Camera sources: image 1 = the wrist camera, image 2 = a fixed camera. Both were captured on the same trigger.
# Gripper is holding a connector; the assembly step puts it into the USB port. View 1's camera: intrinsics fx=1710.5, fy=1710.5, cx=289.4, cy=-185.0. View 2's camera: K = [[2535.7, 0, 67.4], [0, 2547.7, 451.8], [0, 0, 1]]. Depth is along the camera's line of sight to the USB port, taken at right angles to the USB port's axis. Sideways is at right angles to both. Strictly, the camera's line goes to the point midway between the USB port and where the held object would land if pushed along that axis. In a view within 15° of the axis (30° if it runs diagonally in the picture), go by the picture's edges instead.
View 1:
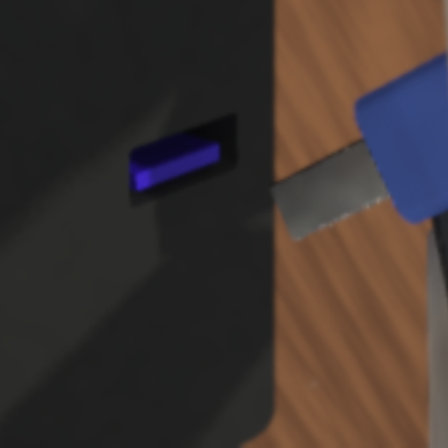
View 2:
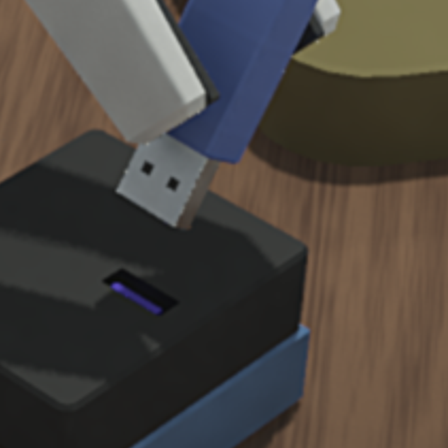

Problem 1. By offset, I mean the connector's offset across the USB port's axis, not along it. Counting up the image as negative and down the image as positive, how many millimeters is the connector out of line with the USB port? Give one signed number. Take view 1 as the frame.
-1.1 mm

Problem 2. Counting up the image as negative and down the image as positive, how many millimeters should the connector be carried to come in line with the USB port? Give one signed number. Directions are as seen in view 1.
+1.1 mm

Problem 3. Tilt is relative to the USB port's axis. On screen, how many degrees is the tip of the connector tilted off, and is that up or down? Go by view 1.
30°, down

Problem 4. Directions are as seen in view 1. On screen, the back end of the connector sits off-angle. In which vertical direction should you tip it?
Down

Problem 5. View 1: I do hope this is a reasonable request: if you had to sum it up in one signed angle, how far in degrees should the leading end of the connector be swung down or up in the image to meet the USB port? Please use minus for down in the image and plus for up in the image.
+30°

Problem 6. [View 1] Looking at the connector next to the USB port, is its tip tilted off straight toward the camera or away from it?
Its tip is tilted off away from the camera.

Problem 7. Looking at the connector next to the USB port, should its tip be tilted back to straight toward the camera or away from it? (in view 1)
Its tip should be tilted back toward the camera.
